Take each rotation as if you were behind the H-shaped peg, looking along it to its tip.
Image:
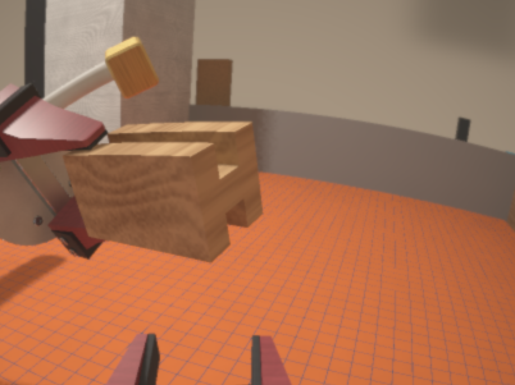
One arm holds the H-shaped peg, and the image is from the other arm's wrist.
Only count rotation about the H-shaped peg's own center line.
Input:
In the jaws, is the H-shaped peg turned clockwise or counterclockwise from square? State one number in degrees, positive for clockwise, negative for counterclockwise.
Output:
-18

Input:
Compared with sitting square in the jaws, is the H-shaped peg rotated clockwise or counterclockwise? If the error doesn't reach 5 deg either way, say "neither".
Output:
Counterclockwise
